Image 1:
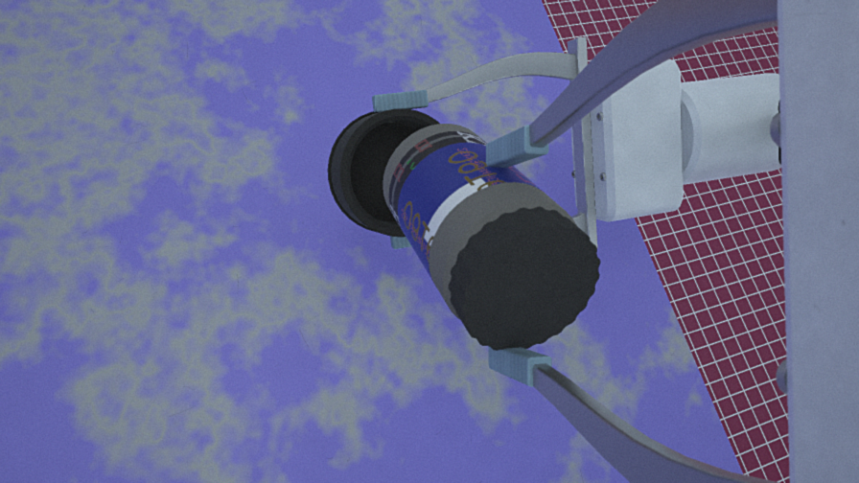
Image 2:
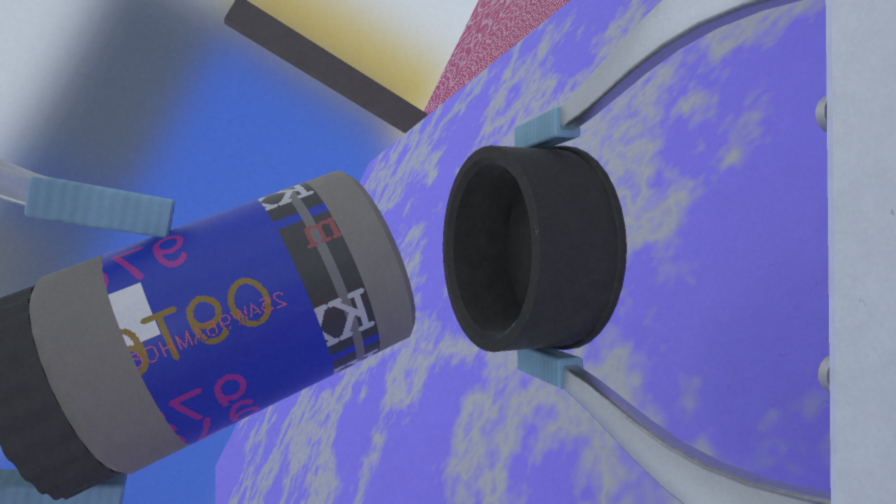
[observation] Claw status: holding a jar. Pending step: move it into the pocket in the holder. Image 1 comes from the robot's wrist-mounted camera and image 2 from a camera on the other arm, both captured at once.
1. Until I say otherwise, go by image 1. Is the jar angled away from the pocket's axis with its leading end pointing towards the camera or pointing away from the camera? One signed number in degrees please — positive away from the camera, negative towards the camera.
-4

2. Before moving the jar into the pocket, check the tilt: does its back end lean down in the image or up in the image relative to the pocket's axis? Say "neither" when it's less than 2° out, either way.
down

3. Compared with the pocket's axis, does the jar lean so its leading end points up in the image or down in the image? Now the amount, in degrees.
21° up

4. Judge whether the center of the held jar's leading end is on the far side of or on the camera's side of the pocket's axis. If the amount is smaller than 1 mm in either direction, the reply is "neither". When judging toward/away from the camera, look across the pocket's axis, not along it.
far side
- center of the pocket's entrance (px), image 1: (403, 174)
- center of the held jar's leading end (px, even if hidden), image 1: (436, 177)
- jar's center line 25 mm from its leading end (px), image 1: (457, 201)
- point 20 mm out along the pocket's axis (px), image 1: (415, 175)
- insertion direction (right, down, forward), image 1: [-0.33, -0.15, 0.93]
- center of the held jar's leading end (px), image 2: (375, 253)
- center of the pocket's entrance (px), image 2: (482, 249)
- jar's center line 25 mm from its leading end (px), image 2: (293, 288)
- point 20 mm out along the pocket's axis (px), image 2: (425, 249)
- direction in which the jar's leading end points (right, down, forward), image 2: [0.86, -0.38, 0.34]
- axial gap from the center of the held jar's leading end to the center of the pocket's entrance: 37.2 mm
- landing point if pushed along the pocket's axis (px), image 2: (489, 251)
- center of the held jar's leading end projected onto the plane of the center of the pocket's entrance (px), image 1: (411, 174)

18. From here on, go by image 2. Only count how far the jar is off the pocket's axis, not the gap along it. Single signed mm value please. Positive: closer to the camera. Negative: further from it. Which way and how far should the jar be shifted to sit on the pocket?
-4.3

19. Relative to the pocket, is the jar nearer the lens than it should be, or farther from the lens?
Nearer

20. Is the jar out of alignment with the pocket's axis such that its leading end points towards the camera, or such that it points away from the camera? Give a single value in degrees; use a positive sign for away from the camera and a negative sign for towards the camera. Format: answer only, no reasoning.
-2

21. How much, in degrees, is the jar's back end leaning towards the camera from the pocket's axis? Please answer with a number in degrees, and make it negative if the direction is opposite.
-2

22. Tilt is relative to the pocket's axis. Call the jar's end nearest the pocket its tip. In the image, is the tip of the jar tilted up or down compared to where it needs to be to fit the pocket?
up

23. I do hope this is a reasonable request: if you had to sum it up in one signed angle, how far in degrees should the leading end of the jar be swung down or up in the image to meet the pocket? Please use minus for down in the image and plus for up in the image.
-22°
